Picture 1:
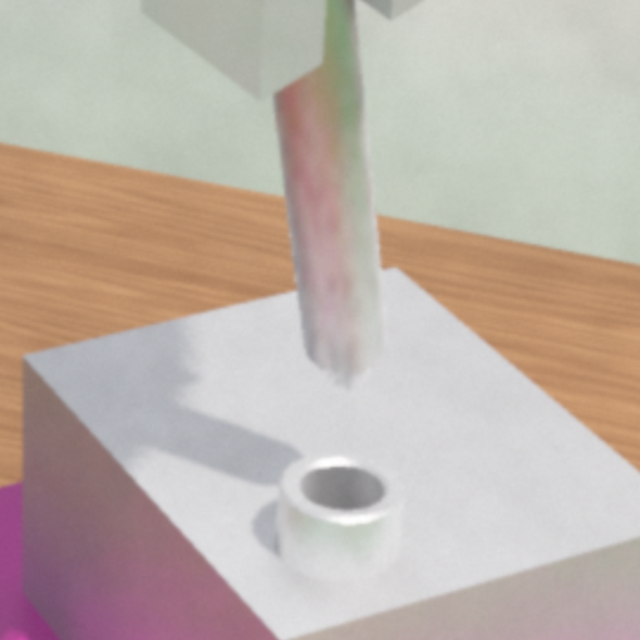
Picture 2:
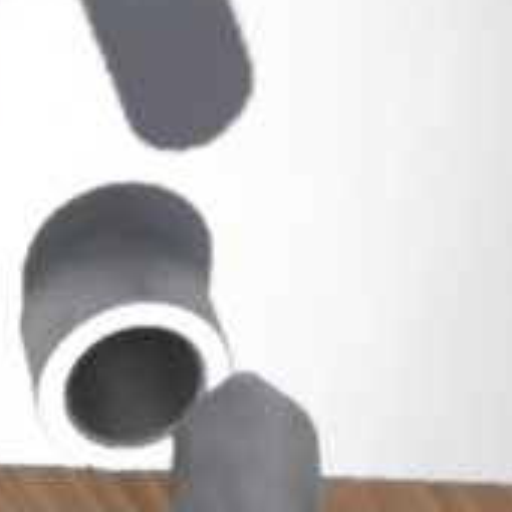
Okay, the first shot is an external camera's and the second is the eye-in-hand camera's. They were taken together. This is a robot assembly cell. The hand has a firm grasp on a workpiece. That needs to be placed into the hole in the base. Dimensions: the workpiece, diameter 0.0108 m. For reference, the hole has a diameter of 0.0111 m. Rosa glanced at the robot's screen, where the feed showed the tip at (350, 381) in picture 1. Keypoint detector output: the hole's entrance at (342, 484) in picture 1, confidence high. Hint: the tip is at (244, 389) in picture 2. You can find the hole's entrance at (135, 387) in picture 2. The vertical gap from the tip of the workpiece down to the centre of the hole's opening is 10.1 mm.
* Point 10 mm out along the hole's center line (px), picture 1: (347, 419)
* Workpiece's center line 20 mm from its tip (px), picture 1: (336, 258)
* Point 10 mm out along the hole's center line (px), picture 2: (160, 470)
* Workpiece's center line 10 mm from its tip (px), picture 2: (246, 479)
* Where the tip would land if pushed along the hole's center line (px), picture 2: (215, 309)
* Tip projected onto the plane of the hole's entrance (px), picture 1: (344, 446)
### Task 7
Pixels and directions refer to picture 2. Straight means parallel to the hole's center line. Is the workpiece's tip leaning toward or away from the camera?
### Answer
It's leaning away from the camera.
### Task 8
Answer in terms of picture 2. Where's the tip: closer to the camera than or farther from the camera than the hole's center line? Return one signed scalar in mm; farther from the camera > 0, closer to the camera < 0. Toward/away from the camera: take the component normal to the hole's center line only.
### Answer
-4.5
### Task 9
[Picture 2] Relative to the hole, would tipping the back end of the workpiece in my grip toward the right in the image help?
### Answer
Yes
